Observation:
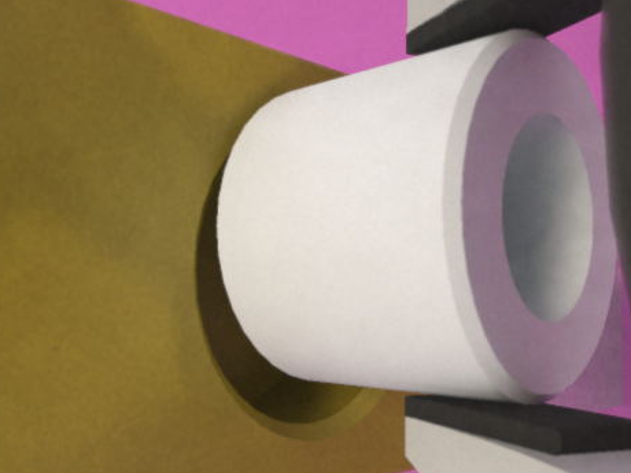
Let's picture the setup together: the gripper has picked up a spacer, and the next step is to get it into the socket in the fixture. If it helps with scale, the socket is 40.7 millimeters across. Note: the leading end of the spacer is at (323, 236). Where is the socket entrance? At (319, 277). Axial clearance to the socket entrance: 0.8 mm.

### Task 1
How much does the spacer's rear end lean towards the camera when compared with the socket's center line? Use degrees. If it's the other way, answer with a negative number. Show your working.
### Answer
If it were straight, the spacer would be seen about 50° from end-on
It's seen about 51° from end-on
Its rear end leans 51 - 50 = 1° away from the camera, so its leading end points towards the camera
Answer: -1
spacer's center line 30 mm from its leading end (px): (545, 218)
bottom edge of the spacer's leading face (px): (330, 378)
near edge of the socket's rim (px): (207, 288)
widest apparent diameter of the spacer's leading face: 290 px
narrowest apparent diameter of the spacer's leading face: 186 px
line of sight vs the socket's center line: 49°
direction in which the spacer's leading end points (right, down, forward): [-0.66, 0.00, 0.75]
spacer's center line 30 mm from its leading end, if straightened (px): (542, 213)
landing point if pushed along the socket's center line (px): (318, 236)
